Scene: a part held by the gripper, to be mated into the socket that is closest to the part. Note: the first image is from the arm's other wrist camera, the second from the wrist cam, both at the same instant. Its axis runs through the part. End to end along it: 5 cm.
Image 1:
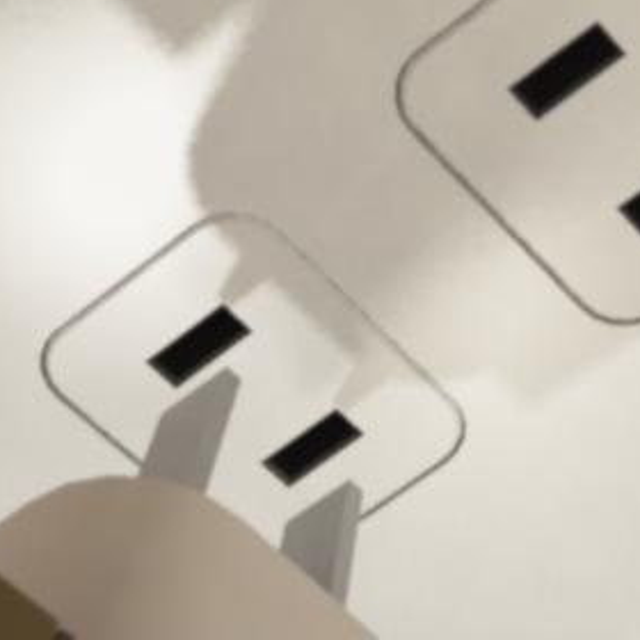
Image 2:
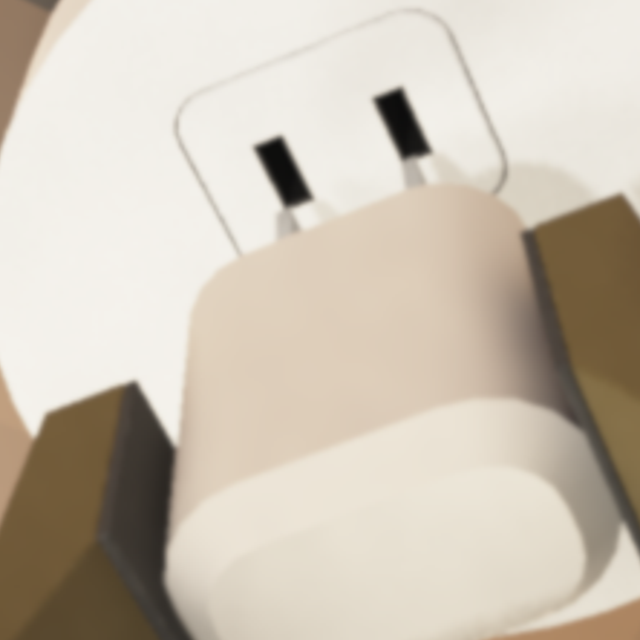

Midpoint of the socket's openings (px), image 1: (256, 398)
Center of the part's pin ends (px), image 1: (265, 449)
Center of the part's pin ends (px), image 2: (358, 209)
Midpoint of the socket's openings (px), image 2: (342, 149)
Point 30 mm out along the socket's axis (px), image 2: (356, 323)
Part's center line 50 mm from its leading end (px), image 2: (396, 580)
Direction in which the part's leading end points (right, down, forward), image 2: [-0.03, -0.41, 0.91]
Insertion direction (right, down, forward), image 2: [-0.03, -0.43, 0.90]
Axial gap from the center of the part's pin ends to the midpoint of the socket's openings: 8 mm
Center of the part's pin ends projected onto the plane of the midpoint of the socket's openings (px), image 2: (354, 171)
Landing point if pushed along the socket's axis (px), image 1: (281, 379)
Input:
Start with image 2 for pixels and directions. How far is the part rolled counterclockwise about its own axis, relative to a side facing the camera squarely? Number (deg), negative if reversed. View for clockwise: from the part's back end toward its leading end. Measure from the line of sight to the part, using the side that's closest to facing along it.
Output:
17.9
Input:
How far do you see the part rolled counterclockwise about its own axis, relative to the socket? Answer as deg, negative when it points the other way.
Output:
0.0
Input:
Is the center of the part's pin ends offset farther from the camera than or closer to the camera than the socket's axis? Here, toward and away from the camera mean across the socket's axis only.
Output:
Farther
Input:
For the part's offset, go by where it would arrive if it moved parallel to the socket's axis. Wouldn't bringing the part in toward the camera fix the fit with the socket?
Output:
Yes
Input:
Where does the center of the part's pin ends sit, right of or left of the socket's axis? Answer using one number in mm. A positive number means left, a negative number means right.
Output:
-1
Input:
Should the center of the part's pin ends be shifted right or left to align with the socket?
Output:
Left
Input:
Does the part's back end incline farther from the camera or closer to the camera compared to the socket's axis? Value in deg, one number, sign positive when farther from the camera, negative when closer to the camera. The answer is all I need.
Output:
-1.4
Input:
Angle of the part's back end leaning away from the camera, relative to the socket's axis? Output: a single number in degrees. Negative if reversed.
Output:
-1.4
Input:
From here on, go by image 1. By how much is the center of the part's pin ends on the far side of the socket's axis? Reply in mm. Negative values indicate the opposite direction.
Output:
-2
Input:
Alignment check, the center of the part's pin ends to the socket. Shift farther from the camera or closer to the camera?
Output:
Farther
